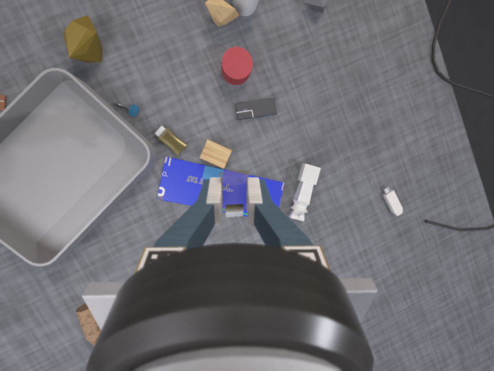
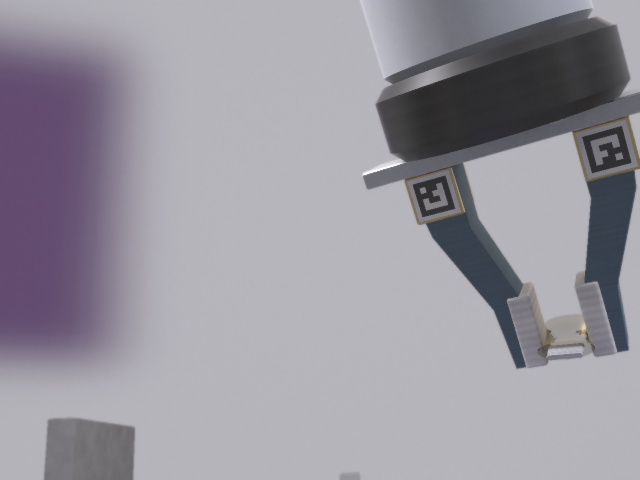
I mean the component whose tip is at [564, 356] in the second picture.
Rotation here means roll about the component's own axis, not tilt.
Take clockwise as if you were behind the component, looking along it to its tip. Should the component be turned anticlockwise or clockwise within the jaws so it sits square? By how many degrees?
5 degrees clockwise
